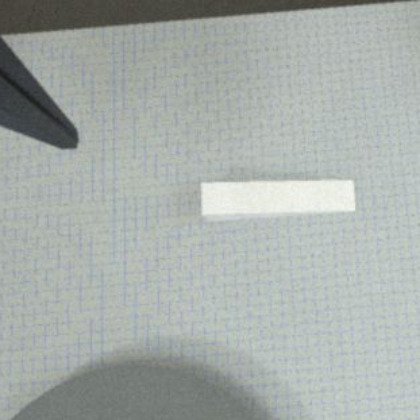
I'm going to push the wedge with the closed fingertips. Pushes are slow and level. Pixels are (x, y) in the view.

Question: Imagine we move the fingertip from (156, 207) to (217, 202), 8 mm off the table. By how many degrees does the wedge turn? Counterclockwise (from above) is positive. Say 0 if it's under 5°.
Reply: 0
